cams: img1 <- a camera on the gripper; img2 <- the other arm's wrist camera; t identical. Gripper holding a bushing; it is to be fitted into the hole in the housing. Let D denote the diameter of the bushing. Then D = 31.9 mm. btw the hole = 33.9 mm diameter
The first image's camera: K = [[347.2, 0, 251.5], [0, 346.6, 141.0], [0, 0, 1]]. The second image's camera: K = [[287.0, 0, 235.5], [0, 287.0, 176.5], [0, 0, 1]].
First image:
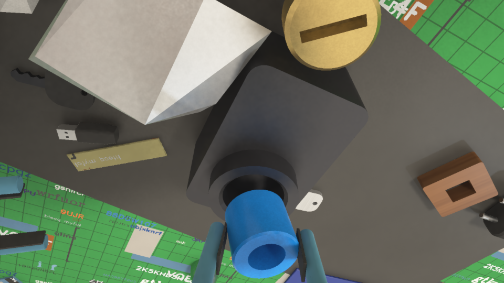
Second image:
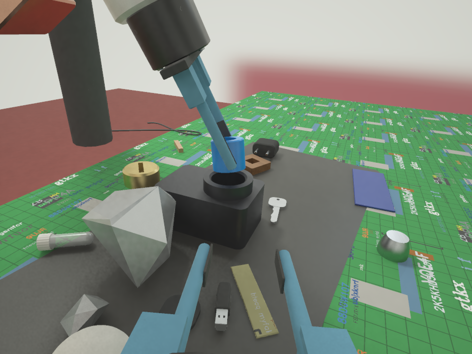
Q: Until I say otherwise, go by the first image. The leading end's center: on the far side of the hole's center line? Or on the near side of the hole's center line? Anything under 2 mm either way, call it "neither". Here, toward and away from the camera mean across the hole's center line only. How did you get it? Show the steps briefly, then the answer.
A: The first image: leading end at (255, 212), hole at (253, 199)
The second image: leading end at (229, 168), hole at (228, 176)
Let g be the gap along the axis, d the offset away from the first image's camera, and s the offset to the right in the first image
s ≈ 0.7 mm
In the first image it looks 7.1 mm out along the axis: 0.74 g + 0.67 d = 7.1
In the second image it looks 0.7 mm across the axis (right is positive): 1.0 d - 0.07 s = 0.7
Solving: g = 8.9 mm, d = 0.7 mm
Final answer: neither
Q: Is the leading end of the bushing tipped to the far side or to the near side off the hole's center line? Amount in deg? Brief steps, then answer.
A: If it were straight, the bushing would be seen about 50° from end-on
It's seen about 45° from end-on
Its tail end leans 50 - 45 = 5° to the near side, so its leading end points to the far side
Final answer: far side, 5°
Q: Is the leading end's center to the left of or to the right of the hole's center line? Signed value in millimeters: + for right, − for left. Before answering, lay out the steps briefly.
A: Leading end at (255, 212), hole at (253, 199)
Gap along the axis ≈ 8.8 mm
Pushed straight in, it lands at (254, 200)
Its miss has a component of 1.3 px right
Scale that way ≈ 1.83 px/mm
Offset = 1.3 / 1.83 = 0.7 mm
Final answer: 0.7
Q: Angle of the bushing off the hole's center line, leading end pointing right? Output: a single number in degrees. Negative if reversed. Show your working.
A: Leading end at (255, 212)
20 mm back along its center line: (262, 242)
If it were straight, that would be at (255, 245)
The difference has a component of 7.3 px right
At about 2.08 px/mm, that's 7.3 / 2.08 = 3.5 mm
Its tail end leans asin(3.5 / 20) = 10° that way, so its leading end points left
Final answer: -10
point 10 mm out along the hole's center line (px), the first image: (253, 213)
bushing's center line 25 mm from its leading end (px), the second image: (227, 143)
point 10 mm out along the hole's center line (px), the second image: (228, 167)
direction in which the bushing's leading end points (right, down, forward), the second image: [0.07, 0.96, 0.28]
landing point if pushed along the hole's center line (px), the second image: (229, 176)
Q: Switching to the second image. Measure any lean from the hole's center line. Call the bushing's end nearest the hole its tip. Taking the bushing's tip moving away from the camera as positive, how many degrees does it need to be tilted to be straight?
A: 10°
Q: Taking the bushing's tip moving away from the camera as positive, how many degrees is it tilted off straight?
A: -10°
